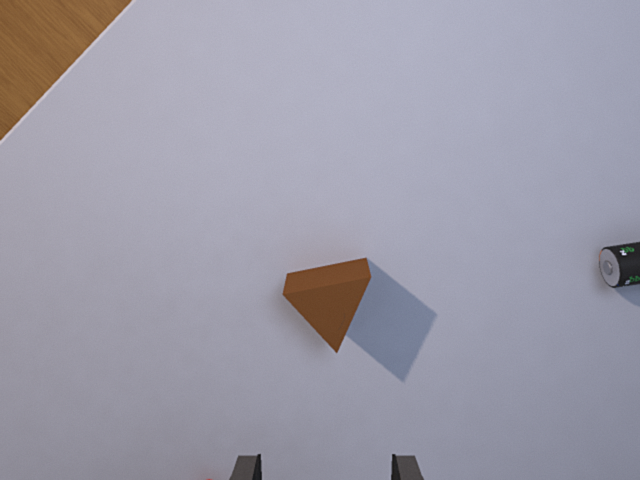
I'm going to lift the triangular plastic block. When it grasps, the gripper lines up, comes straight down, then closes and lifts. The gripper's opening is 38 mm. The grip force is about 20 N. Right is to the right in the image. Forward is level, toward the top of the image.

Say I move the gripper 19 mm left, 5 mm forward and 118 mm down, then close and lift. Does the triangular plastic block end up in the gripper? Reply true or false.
false

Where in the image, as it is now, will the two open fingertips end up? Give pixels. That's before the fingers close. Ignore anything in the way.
(252, 302) and (326, 302)

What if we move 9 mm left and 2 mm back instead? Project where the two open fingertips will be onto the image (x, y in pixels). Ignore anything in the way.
(231, 479) and (360, 479)

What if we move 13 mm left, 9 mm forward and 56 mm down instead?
(245, 354) and (341, 354)

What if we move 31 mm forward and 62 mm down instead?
(278, 297) and (374, 297)

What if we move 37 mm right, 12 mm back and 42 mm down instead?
(373, 422) and (474, 422)
